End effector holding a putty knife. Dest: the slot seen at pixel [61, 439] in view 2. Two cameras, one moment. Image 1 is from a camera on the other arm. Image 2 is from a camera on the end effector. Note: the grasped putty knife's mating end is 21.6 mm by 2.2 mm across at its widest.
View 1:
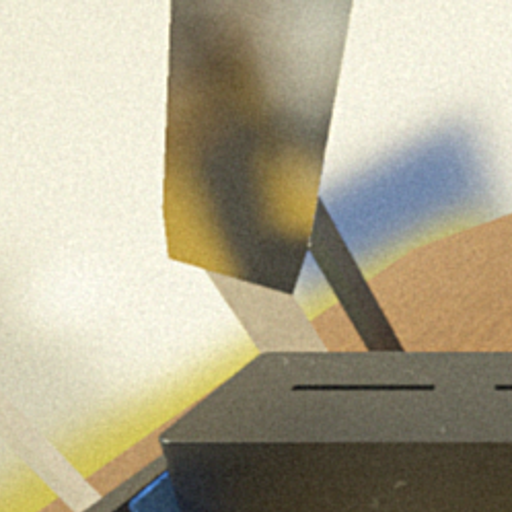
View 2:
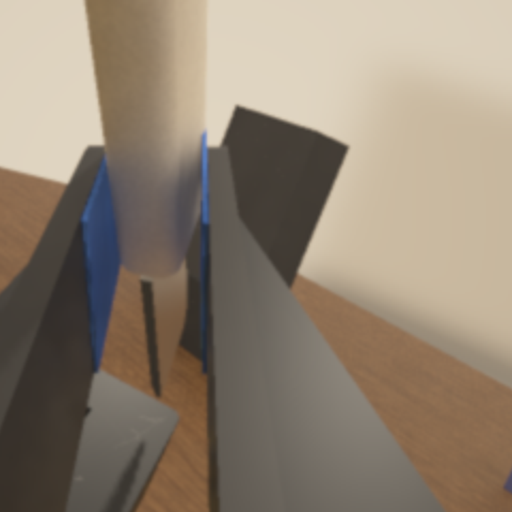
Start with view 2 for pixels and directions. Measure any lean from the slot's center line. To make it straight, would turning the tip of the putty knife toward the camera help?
Yes

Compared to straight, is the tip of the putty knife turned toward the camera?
No

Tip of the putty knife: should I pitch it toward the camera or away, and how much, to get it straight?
Toward, 19°

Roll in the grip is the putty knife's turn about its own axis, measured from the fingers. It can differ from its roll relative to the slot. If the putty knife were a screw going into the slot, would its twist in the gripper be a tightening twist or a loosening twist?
It would be a tightening twist of 14 degrees.

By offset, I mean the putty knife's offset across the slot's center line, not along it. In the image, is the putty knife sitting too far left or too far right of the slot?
Right

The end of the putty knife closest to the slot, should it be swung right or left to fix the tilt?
It should be swung left.

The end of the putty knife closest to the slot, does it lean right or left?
It leans right.

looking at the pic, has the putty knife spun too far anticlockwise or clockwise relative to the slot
anticlockwise

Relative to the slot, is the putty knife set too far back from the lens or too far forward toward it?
Too far back from the lens, 20 mm.

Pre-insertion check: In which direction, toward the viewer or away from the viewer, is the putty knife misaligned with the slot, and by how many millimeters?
Away from the viewer, 20 mm
